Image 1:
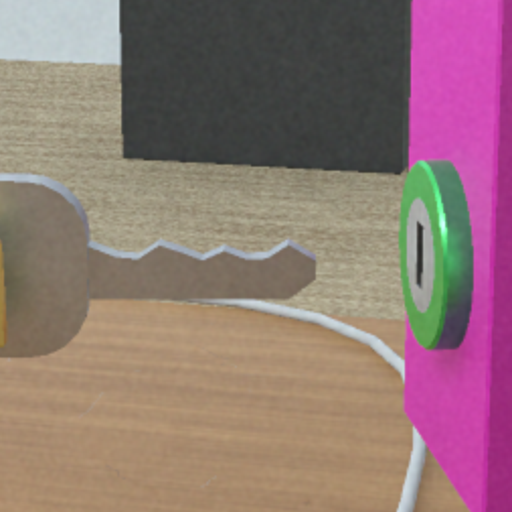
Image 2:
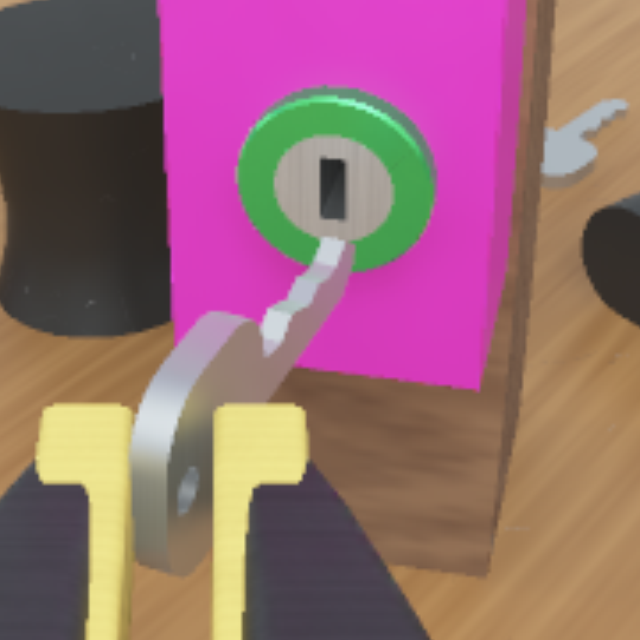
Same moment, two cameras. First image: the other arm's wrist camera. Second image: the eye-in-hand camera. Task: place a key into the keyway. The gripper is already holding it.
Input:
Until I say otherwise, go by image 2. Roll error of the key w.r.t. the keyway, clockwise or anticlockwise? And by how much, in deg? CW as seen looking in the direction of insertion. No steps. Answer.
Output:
clockwise, 2 degrees
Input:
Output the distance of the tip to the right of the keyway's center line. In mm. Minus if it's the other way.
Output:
+3.3
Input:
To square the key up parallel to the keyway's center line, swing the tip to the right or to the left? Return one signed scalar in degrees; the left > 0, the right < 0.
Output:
+9
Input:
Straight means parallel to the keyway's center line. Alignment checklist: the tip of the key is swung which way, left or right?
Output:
right
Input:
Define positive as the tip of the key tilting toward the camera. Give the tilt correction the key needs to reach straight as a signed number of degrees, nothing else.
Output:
-3
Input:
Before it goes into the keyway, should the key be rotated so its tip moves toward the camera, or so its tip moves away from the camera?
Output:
It should be rotated so its tip moves away from the camera.
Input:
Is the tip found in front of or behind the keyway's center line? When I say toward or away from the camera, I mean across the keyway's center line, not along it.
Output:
in front
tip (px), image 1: [315, 266]
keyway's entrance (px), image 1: [420, 255]
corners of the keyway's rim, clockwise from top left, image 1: [417, 220], [423, 226], [422, 290], [416, 283]
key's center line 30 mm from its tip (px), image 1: [38, 266]
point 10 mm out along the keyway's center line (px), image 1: [332, 259]
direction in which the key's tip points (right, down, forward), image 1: [1.00, 0.00, 0.03]
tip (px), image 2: [343, 249]
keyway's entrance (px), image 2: [333, 189]
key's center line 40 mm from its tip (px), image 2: [170, 483]
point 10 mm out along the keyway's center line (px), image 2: [313, 235]
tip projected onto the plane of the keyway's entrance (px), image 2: [366, 191]
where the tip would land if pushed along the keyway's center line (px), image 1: [427, 261]
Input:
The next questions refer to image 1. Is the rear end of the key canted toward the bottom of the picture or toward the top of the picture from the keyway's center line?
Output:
up
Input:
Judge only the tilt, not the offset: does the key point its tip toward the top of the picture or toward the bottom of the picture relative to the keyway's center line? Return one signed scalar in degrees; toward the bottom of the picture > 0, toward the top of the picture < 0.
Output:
+3
